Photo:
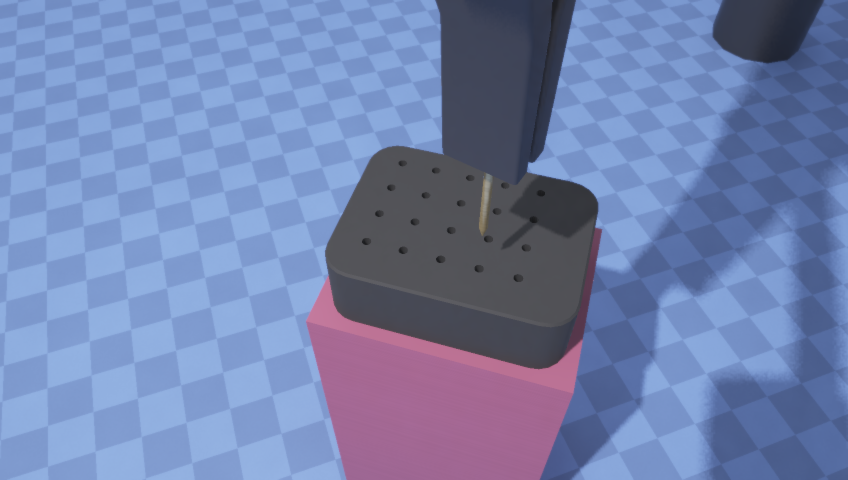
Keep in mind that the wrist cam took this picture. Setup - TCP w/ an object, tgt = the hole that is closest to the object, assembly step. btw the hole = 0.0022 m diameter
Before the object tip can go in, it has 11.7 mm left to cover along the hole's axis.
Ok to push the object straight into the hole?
Yes. It's lined up and straight, so slide it straight in.

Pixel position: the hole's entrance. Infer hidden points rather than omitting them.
(479, 268)

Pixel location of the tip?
(482, 235)

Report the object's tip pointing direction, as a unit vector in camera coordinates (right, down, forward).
[0.00, 0.63, 0.78]

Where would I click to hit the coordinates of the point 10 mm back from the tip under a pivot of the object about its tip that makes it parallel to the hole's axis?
(485, 203)

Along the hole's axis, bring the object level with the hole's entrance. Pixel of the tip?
(478, 268)
